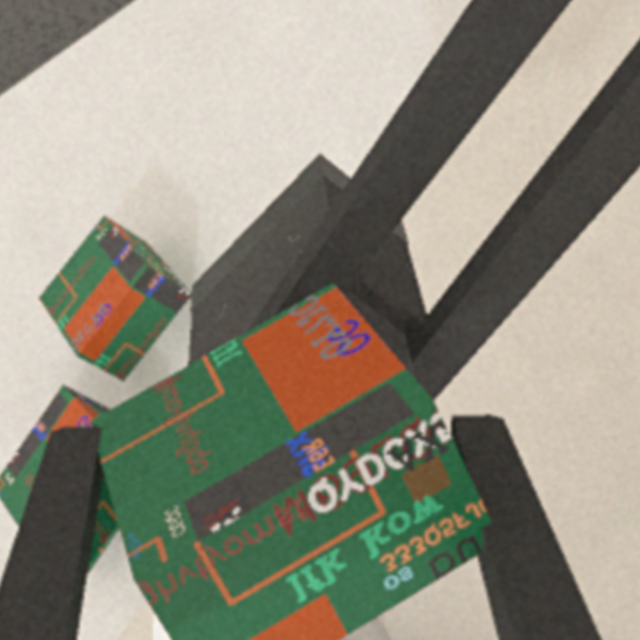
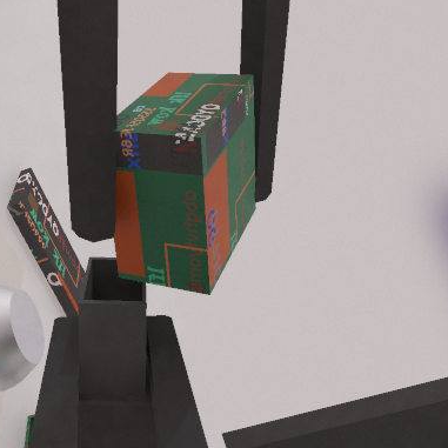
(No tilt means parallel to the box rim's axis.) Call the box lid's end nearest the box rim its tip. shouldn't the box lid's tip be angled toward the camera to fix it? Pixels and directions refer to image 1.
yes
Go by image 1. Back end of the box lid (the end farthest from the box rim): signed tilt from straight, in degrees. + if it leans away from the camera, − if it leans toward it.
-6°
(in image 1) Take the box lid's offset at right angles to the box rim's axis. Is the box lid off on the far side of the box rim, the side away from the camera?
No
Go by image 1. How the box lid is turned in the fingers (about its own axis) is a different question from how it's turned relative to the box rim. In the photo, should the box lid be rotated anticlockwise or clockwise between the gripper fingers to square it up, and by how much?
It should be rotated 24° clockwise between the fingers.
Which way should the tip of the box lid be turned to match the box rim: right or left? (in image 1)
Right
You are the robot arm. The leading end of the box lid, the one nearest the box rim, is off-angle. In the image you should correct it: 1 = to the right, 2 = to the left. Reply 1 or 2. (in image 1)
1
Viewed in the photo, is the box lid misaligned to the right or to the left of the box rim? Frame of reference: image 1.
Left
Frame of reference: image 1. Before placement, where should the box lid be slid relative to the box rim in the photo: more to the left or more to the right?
It should be slid more to the right.
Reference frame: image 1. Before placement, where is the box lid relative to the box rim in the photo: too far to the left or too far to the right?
It's too far to the left.
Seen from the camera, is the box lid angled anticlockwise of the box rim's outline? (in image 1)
No
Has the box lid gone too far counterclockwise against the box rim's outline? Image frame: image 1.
No
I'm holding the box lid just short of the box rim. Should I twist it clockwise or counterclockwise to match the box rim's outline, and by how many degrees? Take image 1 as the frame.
Counterclockwise, 25 degrees.
